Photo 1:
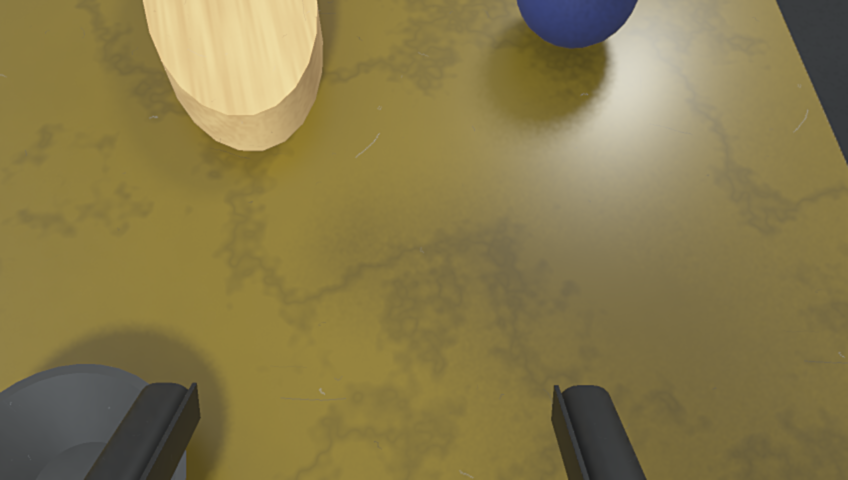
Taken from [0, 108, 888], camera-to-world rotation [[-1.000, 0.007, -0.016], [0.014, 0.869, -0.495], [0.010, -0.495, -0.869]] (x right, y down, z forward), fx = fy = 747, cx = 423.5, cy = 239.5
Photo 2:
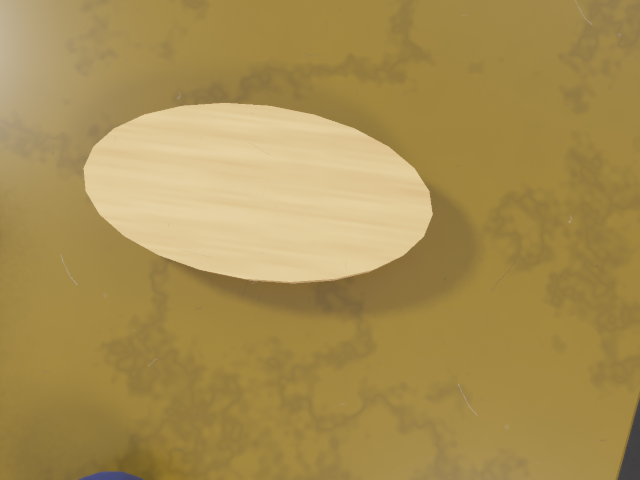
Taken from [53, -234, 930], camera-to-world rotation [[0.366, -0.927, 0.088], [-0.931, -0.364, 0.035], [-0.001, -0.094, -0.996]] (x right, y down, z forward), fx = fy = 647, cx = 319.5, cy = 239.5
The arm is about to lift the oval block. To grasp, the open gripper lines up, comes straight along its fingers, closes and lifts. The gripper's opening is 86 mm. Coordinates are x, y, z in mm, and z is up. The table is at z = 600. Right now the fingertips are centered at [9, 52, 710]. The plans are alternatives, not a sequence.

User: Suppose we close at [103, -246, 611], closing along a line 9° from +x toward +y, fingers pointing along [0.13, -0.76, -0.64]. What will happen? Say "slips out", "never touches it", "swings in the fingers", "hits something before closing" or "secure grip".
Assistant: secure grip

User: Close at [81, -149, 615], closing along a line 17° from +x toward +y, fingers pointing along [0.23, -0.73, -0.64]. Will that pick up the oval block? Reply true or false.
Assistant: true

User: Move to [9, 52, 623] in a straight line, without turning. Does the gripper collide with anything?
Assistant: No.

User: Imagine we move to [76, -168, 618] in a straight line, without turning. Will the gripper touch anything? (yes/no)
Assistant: yes

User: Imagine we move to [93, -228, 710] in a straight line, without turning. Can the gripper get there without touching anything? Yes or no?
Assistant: Yes
